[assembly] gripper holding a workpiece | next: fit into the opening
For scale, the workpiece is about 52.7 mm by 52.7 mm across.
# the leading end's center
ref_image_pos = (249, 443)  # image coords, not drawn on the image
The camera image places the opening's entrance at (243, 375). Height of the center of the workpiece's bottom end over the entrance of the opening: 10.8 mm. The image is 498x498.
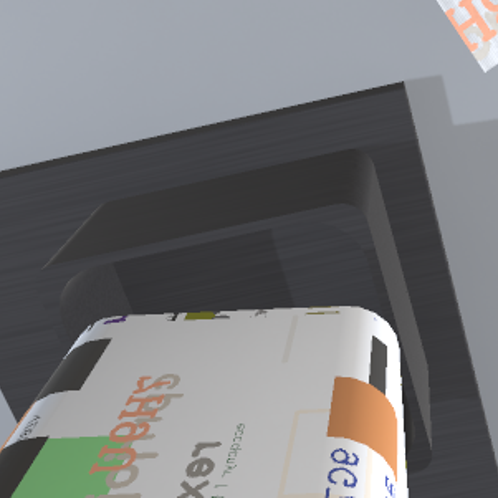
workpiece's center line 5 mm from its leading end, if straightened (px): (243, 467)
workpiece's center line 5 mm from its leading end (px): (243, 467)
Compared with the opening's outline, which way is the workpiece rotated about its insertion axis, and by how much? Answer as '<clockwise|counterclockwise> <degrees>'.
clockwise 10.4
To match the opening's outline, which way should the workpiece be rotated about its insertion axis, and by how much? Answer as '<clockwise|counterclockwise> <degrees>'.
counterclockwise 10.4
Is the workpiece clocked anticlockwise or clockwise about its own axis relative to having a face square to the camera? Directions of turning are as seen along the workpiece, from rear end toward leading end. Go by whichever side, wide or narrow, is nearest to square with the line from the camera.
anticlockwise
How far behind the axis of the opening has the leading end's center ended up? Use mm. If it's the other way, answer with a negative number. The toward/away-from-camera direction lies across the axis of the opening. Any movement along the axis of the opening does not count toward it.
4
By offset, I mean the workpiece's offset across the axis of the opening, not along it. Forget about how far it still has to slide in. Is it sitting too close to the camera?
No
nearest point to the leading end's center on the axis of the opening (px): (229, 420)
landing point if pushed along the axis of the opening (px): (262, 397)
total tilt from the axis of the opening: 0.4 deg
